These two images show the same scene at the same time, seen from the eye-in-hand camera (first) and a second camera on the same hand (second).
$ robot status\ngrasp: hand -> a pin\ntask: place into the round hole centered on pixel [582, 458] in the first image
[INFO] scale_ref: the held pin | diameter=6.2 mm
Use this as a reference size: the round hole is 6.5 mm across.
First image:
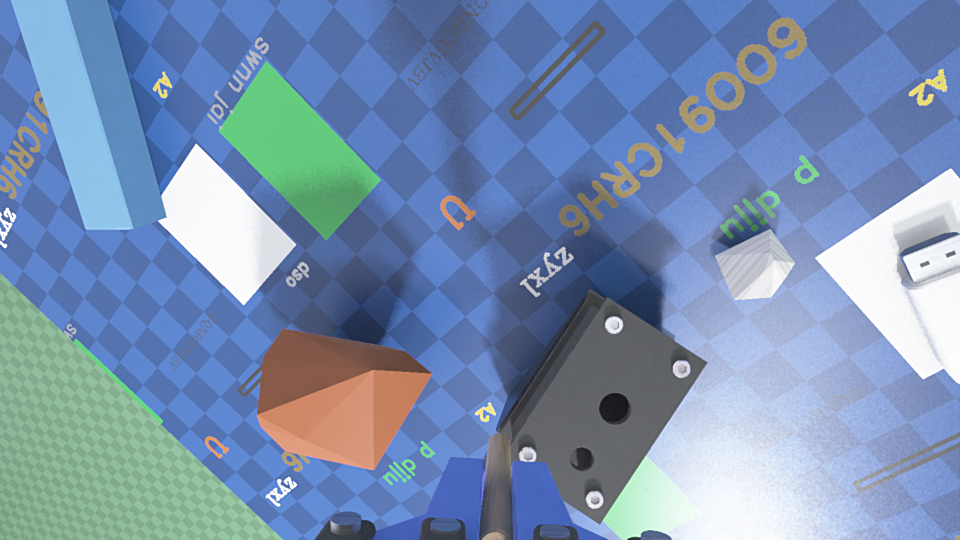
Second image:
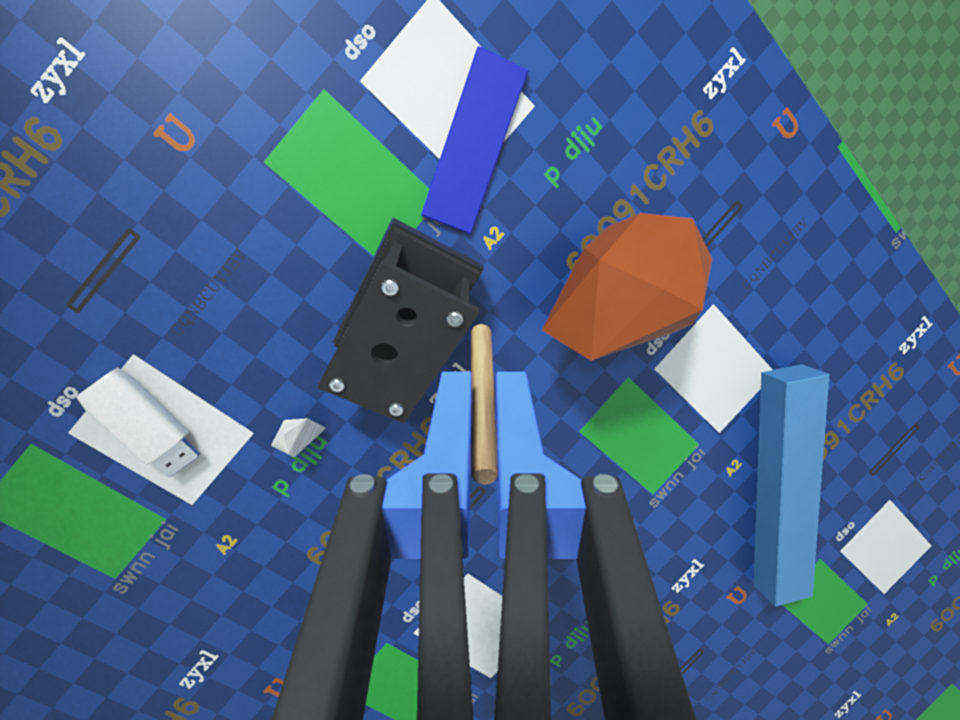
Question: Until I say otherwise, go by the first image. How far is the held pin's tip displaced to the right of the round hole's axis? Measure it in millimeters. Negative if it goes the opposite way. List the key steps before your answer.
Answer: Tip at (499, 443), round hole at (582, 458)
Gap along the axis ≈ 2.8 mm
Pushed straight in, it lands at (499, 440)
Its miss has a component of 75.9 px to the left
Scale that way ≈ 3.53 px/mm
Offset = 75.9 / 3.53 = 21.5 mm
Answer: -21.5
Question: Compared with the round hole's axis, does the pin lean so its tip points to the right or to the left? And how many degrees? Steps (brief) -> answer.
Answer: Tip at (499, 443)
50 mm back along its center line: (496, 524)
If it were straight, that would be at (501, 526)
The difference has a component of 4.1 px to the left
At about 5.26 px/mm, that's 4.1 / 5.26 = 0.8 mm
Its rear end leans asin(0.8 / 50) = 1° that way, so its tip points to the right
Answer: 1° right
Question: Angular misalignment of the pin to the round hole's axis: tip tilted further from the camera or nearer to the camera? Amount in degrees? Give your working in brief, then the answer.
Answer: If it were straight, the pin would be seen about 18° from end-on
It's seen about 17° from end-on
Its rear end leans 18 - 17 = 1° nearer to the camera, so its tip points further from the camera
Answer: 1° further
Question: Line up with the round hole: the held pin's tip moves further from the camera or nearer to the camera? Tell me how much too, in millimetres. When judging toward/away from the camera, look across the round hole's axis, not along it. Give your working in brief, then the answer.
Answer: The first image: tip at (499, 443), round hole at (582, 458)
The second image: tip at (481, 332), round hole at (406, 316)
Let g be the gap along the axis, d the offset away from the first image's camera, and s the offset to the right in the first image
s ≈ -21.5 mm
In the first image it looks -12.2 mm out along the axis: 0.35 g + 0.92 d + 0.17 s = -12.2
In the second image it looks -0.6 mm out along the axis: 0.54 g - 0.71 d + 0.44 s = -0.6
Solving: g = 2.8 mm, d = -10.4 mm
Answer: 10.4 mm further
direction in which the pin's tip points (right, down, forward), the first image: [0.05, 0.00, 1.00]
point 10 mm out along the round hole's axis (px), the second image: (402, 334)
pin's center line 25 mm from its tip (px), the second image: (482, 382)
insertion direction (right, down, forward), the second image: [0.00, -0.59, 0.81]
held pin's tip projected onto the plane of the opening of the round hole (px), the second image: (481, 327)
